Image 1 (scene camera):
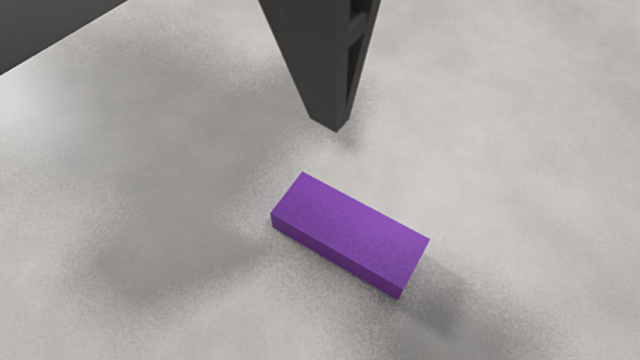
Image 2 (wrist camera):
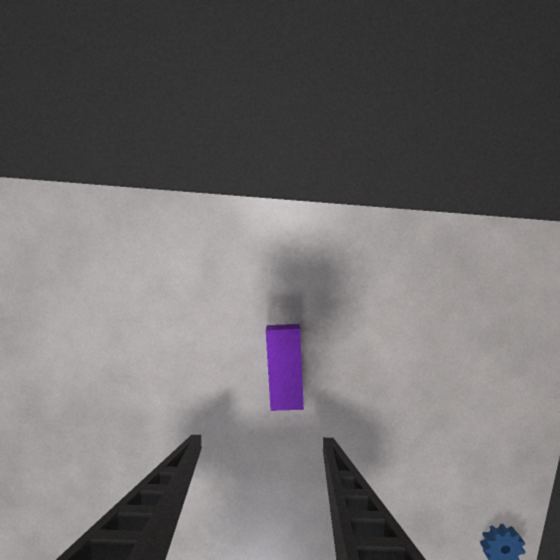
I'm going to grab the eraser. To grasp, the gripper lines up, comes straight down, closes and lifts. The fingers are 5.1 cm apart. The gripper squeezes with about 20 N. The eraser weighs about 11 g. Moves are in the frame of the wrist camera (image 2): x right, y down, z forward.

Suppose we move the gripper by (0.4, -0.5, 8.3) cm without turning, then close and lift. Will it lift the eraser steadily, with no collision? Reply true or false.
true

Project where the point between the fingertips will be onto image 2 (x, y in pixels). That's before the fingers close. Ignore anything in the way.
(275, 377)

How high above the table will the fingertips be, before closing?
0.7 cm

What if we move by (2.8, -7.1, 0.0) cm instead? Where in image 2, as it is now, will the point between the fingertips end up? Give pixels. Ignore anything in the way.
(327, 273)
